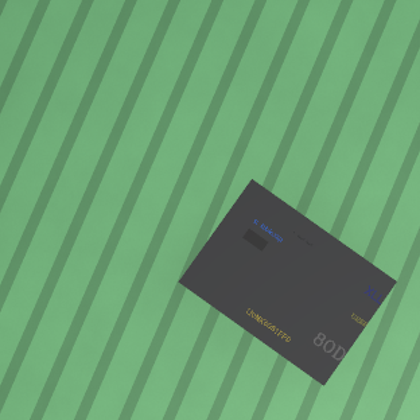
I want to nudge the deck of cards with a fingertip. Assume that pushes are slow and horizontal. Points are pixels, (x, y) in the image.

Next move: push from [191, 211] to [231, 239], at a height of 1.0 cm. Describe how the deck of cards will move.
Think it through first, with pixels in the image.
In the image, it goes mostly right.
The center of mass is at [288, 280].
The push's line passes through the center of mass.
Pushing right, through the center of mass, slides it with almost no turn.
Answer: It slides along with almost no turn.
